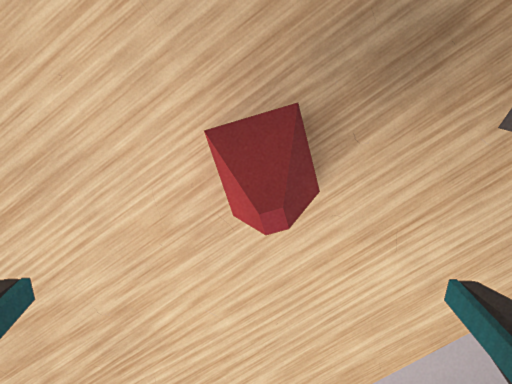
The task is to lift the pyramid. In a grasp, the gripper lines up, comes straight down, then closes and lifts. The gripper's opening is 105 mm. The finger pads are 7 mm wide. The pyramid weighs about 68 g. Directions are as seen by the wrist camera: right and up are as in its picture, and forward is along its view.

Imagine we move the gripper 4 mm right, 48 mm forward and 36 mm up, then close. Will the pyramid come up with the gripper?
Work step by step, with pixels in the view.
Open fingertips: (121, 161) and (390, 164)
Their height above the table: 50 mm
Way in: clear.
The fingers overlap it by 11 mm from their tips.
They meet a corner or a slope.
That's too steep for friction to hold.
Answer: No

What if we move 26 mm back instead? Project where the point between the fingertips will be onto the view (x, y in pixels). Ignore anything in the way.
(238, 327)

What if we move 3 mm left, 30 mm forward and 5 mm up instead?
(238, 248)

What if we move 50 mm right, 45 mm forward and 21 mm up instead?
(377, 202)

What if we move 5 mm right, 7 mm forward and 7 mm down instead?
(261, 305)
